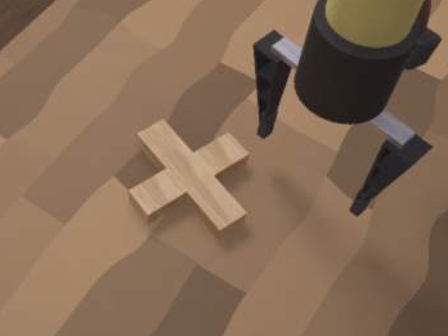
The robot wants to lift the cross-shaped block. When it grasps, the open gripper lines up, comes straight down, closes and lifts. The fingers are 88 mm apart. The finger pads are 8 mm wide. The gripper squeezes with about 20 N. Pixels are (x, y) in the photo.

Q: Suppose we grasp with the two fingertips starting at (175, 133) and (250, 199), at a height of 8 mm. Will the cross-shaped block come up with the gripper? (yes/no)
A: no
